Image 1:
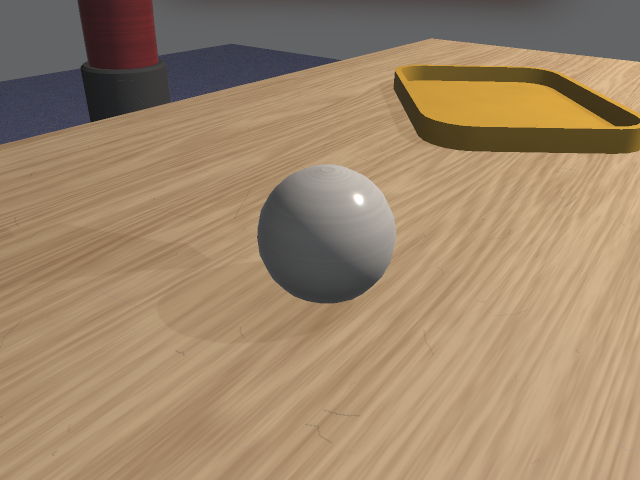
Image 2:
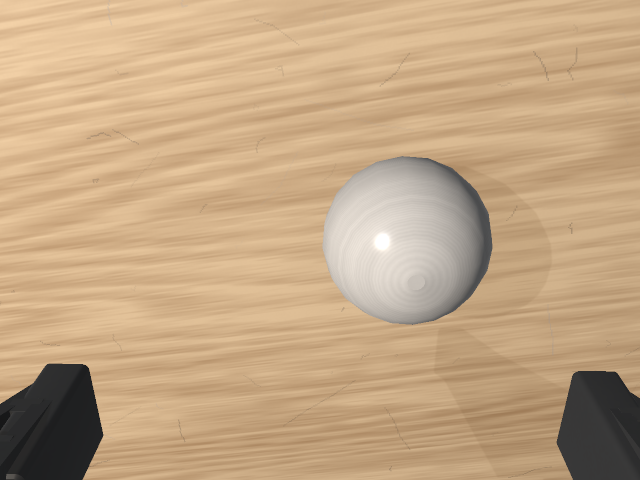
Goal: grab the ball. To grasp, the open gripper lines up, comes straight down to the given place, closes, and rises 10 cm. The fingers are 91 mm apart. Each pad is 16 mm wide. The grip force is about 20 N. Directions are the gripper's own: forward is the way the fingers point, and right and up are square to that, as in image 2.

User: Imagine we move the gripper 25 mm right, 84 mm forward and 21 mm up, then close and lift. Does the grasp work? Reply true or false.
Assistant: false

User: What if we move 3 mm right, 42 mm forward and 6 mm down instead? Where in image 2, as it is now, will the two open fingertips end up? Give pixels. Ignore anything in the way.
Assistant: (170, 310) and (516, 314)
